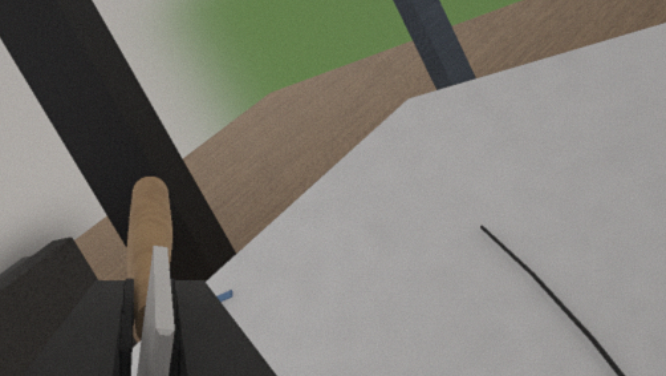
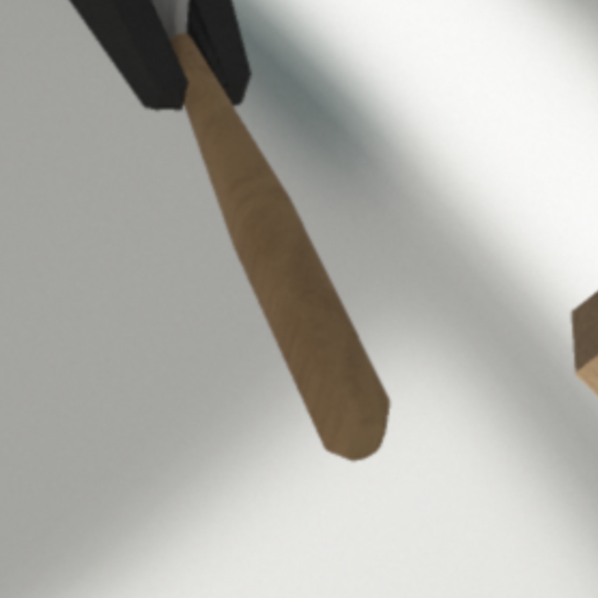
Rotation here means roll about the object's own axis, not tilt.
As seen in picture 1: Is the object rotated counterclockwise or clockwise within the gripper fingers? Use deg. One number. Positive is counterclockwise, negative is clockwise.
-7
